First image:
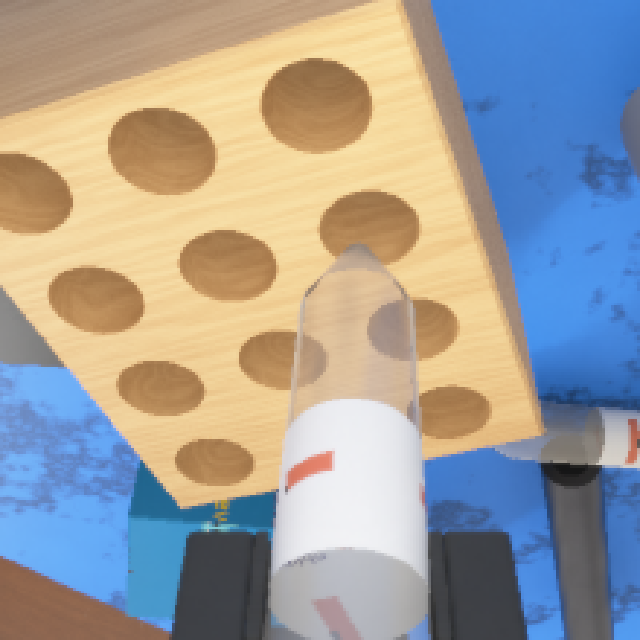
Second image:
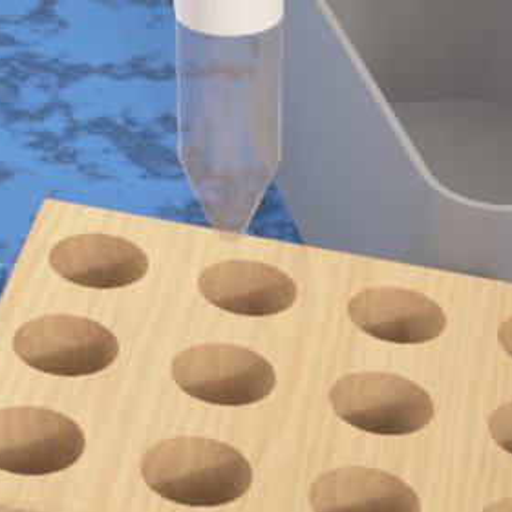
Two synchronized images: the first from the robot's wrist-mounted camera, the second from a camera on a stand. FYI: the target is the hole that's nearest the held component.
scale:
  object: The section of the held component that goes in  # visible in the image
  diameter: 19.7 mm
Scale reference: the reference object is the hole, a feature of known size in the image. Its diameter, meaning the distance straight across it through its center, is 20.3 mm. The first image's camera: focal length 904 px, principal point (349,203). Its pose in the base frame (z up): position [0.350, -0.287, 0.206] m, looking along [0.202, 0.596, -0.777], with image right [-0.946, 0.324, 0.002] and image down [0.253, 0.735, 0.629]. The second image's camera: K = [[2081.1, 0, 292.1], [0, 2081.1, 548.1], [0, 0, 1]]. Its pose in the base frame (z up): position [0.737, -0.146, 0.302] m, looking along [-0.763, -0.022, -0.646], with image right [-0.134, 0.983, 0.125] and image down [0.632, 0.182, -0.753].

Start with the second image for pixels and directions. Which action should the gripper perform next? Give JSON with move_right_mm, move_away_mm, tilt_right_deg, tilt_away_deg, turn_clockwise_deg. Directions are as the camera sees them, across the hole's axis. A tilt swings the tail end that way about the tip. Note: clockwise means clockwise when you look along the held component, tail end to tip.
{"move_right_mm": 4.8, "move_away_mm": 0.5, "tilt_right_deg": 6, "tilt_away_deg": -1, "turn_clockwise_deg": 0}
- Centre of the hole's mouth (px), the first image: (369,230)
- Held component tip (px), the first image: (358,254)
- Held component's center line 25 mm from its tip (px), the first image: (355,343)
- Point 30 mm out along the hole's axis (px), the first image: (372,342)
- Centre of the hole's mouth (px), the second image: (247,287)
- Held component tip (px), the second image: (229,236)
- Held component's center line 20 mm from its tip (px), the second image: (229,145)
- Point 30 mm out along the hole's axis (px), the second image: (265,157)
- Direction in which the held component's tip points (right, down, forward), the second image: [-0.02, 0.77, 0.63]
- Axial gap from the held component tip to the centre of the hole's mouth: 11.8 mm
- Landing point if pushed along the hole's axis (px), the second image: (223,285)
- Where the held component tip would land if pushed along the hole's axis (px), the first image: (357,214)
